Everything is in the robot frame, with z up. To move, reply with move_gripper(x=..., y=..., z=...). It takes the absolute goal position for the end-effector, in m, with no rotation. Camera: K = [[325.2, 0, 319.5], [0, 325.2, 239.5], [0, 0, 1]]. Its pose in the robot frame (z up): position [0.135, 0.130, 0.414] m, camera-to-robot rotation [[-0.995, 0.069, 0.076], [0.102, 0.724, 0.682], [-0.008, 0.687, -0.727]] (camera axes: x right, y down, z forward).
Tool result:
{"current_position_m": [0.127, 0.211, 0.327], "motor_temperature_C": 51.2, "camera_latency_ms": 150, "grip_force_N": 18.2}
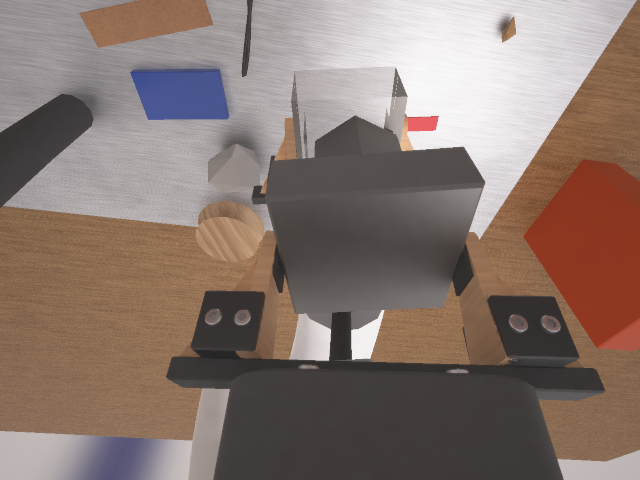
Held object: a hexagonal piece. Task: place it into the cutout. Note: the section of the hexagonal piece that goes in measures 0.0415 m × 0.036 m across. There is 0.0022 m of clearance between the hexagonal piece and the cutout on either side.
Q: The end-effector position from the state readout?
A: [0.127, 0.211, 0.327]
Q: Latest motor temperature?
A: 51.2 C
